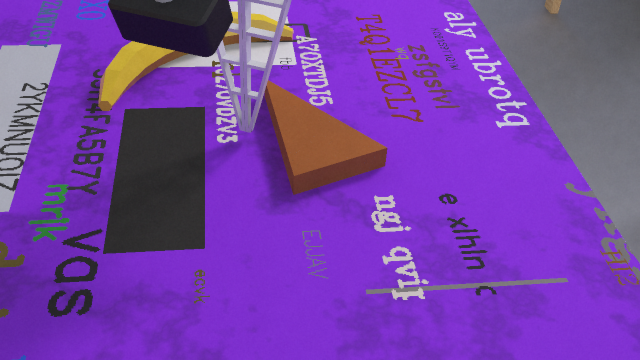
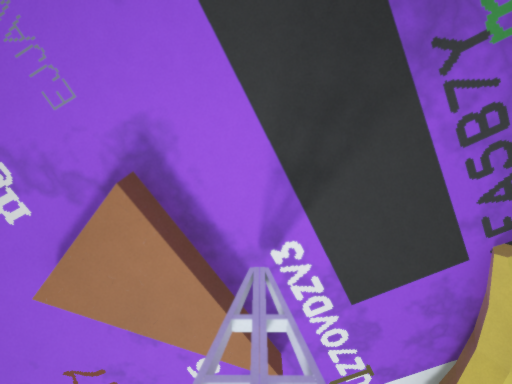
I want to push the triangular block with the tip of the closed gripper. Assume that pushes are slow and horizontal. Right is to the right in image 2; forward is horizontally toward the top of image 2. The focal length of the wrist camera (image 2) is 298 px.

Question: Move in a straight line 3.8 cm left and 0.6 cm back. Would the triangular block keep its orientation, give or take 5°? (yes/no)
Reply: yes

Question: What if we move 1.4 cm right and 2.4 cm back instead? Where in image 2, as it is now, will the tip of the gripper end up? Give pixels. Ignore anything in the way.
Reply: (290, 318)

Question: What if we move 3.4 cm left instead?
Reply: (175, 271)
